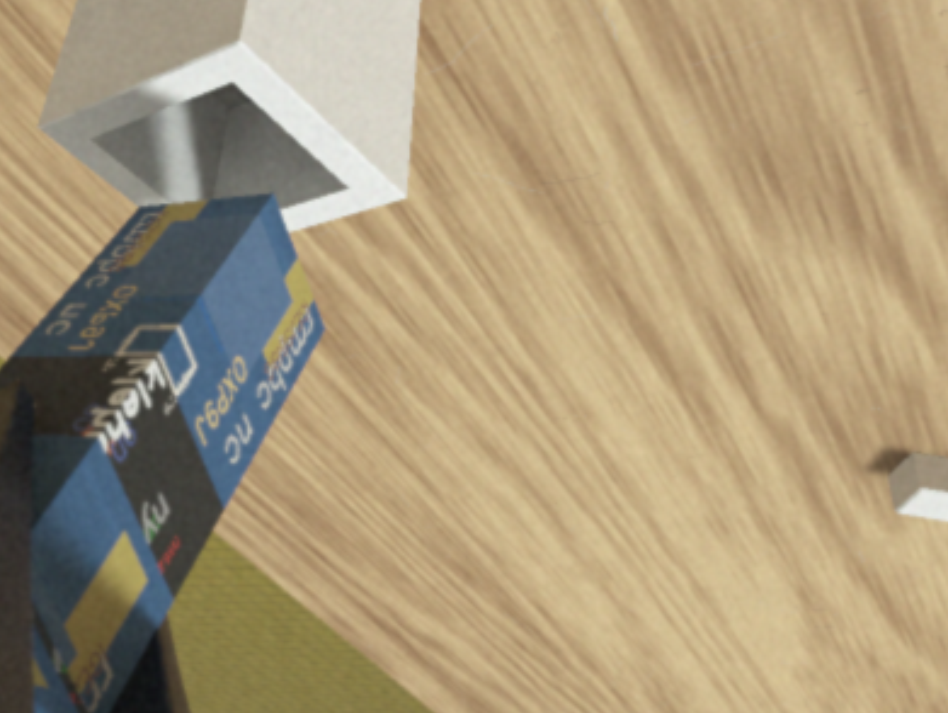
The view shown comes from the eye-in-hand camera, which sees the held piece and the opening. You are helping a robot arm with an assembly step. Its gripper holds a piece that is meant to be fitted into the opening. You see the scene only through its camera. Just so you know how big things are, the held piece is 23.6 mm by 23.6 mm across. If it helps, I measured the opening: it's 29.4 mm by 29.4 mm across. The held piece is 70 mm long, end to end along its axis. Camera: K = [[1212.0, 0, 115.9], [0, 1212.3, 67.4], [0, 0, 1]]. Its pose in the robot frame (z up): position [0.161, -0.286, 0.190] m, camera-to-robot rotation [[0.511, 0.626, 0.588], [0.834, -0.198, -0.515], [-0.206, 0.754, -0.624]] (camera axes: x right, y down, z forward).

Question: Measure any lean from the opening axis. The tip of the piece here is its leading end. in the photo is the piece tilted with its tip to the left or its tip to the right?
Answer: right
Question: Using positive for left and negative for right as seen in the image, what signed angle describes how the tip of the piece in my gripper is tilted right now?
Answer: -17°
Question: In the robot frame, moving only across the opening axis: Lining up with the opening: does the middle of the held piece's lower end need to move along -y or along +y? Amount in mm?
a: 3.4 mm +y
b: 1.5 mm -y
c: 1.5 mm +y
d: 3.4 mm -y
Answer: b
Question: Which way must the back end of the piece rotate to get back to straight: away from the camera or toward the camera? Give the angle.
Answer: Away from the camera, 19°
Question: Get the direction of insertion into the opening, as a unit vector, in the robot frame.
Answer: [0.00, 0.00, -1.00]
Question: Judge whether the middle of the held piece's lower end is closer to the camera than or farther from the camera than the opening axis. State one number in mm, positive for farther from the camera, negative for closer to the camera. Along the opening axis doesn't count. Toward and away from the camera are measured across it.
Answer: 4.6
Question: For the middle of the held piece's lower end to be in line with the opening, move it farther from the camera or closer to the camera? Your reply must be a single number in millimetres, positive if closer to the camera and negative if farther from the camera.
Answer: 4.6
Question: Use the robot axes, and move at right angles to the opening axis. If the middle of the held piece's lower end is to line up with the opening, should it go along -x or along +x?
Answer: -x
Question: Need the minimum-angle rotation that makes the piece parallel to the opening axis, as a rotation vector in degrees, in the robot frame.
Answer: [-5, 25, 0]
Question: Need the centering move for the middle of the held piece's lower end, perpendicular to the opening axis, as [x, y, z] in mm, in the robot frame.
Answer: [-6.4, -1.5, 0.0]
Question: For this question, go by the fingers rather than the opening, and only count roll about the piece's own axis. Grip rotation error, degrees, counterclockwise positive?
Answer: -12°
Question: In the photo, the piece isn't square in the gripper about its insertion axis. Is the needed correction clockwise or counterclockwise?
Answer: Counterclockwise
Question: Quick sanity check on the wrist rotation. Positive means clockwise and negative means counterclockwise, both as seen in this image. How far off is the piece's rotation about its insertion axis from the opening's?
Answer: 12°
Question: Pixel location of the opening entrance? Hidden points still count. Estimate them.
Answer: (218, 163)
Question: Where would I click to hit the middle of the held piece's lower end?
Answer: (231, 265)
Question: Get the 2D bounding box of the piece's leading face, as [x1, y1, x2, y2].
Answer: [140, 192, 326, 331]
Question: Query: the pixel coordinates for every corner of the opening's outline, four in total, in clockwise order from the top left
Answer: (89, 138), (232, 81), (350, 188), (206, 233)
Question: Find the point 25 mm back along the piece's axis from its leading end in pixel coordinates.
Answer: (158, 368)
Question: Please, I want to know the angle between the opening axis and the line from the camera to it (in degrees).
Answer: 55
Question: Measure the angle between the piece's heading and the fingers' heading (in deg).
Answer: 37
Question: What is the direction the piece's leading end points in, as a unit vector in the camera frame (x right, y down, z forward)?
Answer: [0.47, -0.44, 0.77]
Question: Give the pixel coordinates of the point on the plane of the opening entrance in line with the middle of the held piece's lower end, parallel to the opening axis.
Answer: (245, 185)
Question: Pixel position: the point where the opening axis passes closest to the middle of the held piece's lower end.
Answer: (203, 244)
